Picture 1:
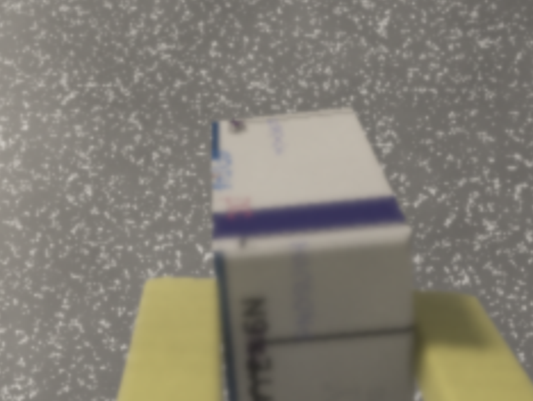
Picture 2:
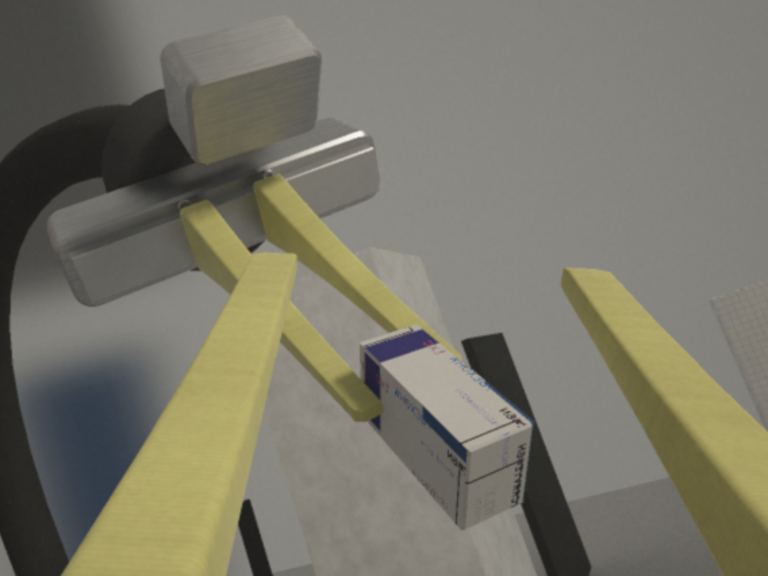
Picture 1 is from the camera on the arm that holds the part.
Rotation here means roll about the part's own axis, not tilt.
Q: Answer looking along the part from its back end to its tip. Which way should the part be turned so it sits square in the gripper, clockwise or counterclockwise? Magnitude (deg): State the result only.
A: 8.8 deg clockwise
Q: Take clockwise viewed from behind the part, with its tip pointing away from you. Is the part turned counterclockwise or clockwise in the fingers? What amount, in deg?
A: 8.8 deg counterclockwise
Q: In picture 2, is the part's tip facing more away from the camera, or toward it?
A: Toward
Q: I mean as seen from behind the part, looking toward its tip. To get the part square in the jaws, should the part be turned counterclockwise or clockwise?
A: Clockwise
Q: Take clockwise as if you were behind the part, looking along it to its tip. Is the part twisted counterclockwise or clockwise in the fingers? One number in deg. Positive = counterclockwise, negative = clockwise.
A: 8.8
